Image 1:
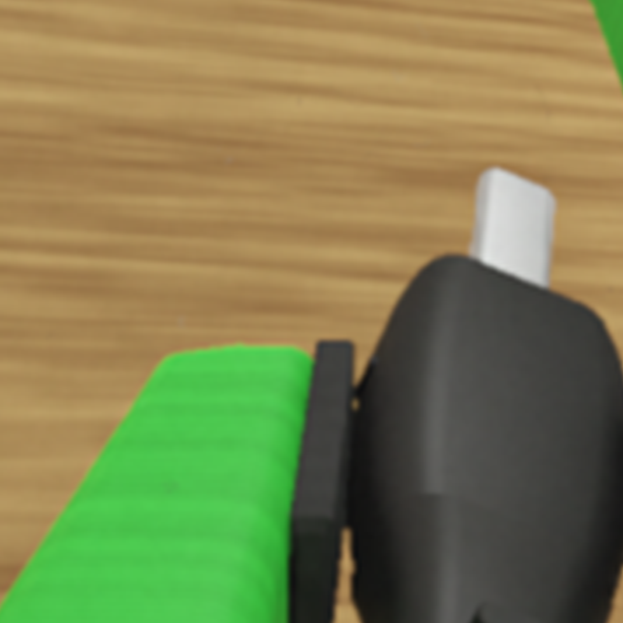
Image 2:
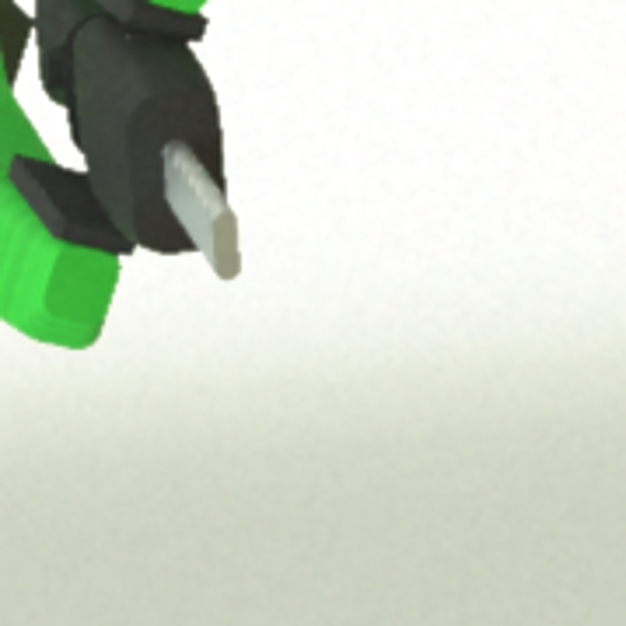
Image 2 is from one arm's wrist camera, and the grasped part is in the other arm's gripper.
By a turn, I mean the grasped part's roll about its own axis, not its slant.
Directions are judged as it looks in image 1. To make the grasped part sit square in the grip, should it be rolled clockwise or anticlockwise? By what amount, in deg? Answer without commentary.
23° anticlockwise
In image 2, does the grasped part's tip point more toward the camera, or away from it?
Toward
